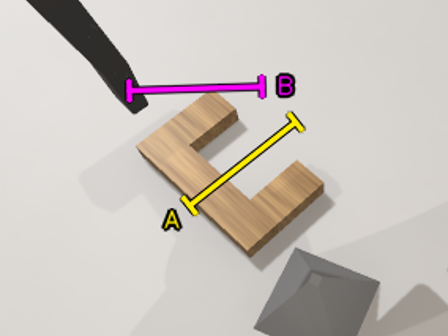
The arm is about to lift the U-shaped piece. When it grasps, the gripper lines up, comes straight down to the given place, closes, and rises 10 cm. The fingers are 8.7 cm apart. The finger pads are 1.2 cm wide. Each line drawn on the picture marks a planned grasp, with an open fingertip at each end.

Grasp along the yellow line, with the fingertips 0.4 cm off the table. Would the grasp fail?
No
